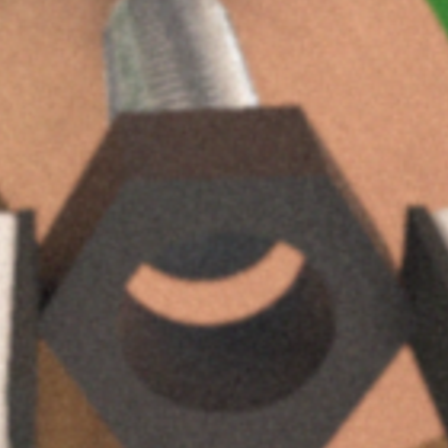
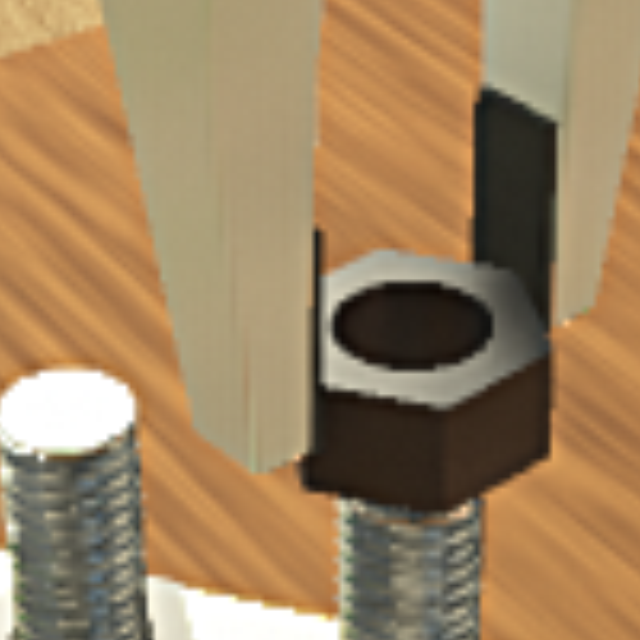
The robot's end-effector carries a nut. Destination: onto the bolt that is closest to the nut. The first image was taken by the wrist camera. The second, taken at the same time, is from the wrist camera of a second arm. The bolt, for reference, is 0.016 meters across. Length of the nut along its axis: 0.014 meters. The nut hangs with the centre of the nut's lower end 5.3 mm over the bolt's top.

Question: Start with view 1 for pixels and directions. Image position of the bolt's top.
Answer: (203, 213)

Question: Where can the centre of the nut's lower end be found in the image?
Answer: (207, 241)

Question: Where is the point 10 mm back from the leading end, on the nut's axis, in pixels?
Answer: (220, 301)

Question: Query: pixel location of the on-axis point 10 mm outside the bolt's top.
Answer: (215, 268)

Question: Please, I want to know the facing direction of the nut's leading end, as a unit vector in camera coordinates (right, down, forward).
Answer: [0.12, -0.41, 0.91]

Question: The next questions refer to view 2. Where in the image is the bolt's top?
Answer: (410, 475)

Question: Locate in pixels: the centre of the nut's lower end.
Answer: (410, 434)

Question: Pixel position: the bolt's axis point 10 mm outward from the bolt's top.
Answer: (412, 397)

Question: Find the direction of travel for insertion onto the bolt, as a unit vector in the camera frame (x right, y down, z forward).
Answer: [0.03, 0.81, 0.59]

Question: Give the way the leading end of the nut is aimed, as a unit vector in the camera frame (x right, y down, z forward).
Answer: [0.03, 0.81, 0.59]

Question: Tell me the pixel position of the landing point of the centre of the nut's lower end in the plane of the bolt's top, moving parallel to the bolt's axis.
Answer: (409, 475)

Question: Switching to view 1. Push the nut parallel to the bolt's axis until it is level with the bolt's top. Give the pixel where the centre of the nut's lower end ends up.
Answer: (201, 212)

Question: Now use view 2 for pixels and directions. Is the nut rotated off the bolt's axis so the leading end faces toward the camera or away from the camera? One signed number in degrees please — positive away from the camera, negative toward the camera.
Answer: 0
